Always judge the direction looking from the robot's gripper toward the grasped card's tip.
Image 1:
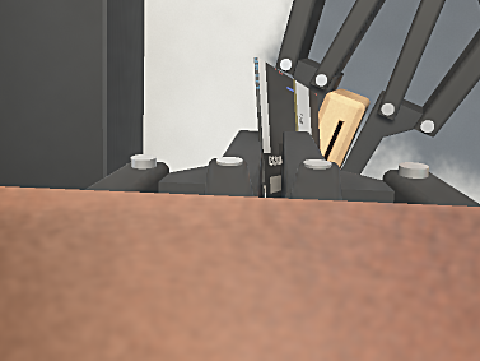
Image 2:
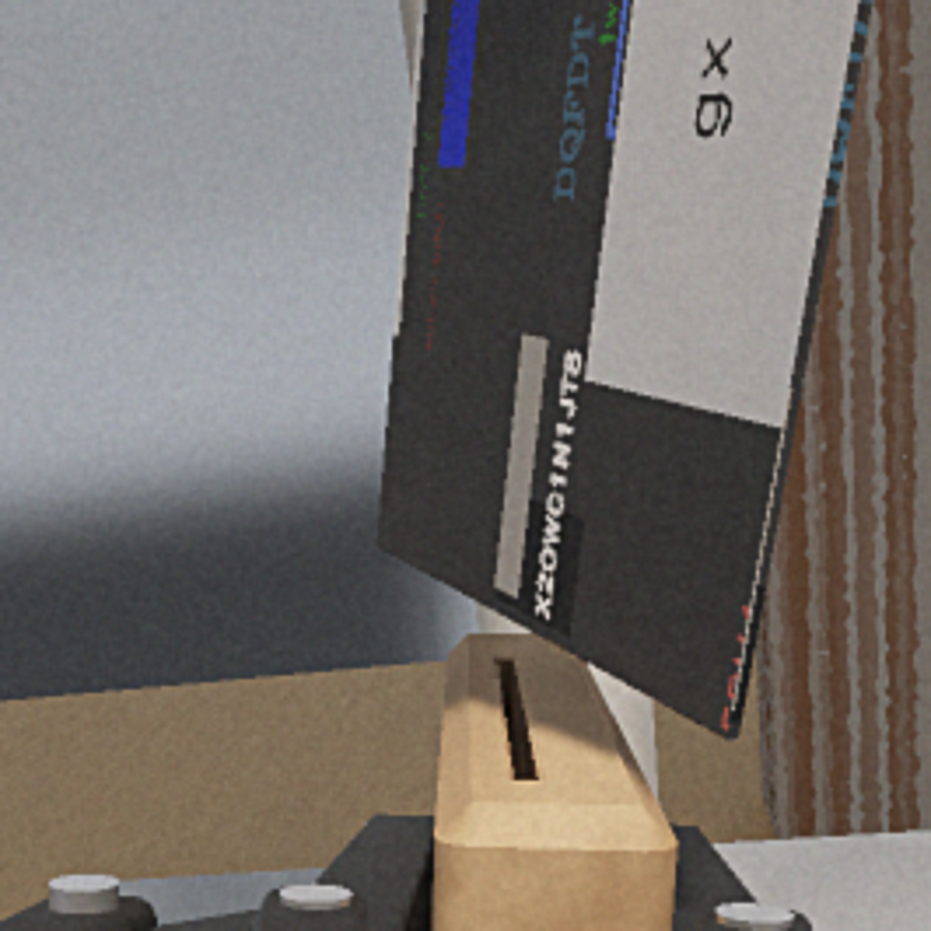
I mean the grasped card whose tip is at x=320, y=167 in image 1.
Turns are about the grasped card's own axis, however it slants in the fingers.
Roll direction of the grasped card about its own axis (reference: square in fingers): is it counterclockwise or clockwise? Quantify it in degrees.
counterclockwise, 5 degrees
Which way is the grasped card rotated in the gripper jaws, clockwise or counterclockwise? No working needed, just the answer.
counterclockwise
